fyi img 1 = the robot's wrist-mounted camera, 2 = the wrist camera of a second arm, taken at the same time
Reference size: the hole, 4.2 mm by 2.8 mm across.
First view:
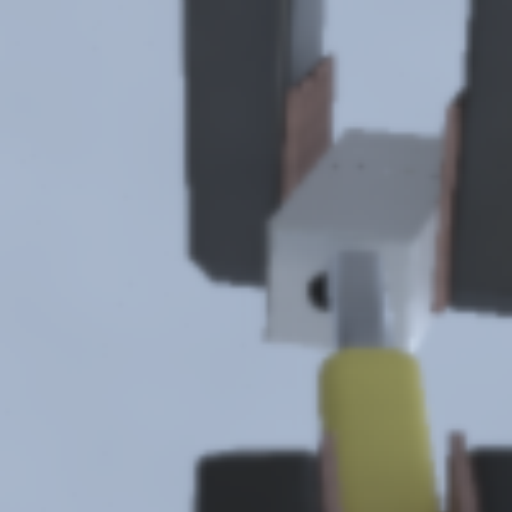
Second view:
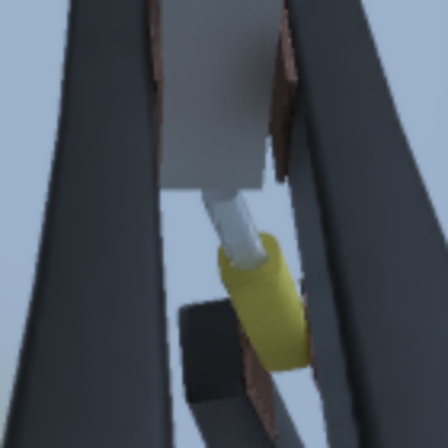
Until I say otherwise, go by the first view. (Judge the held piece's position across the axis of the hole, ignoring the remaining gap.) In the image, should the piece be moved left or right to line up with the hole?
Left
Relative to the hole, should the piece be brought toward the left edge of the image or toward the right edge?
It should be brought toward the left edge.
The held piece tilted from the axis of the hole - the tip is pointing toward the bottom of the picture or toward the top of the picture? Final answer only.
Up
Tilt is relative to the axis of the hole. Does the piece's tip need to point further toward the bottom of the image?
Yes
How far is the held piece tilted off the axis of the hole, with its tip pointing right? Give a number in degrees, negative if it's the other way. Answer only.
-15.8
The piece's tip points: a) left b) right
a
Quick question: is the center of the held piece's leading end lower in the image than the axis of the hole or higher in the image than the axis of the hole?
Higher
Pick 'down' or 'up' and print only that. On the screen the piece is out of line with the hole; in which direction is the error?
up
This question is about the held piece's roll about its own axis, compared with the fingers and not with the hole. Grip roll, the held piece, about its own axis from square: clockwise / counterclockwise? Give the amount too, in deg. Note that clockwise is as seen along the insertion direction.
0.0°
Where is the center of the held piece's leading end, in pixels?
[354, 264]
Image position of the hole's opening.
[338, 293]
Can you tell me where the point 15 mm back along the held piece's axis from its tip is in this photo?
[370, 403]
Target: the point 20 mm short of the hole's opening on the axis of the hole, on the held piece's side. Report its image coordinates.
[263, 403]
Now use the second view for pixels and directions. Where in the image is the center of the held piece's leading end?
[220, 192]
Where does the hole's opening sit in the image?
[205, 161]
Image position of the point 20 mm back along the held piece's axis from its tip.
[261, 289]
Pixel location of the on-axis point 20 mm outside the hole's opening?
[195, 306]
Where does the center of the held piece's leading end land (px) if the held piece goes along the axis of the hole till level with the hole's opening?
[220, 180]
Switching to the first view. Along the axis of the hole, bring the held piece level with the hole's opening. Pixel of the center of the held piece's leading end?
[359, 257]
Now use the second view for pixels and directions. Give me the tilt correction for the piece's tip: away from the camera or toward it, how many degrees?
Away from the camera, 16.3°
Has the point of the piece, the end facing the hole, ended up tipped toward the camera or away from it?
Toward the camera
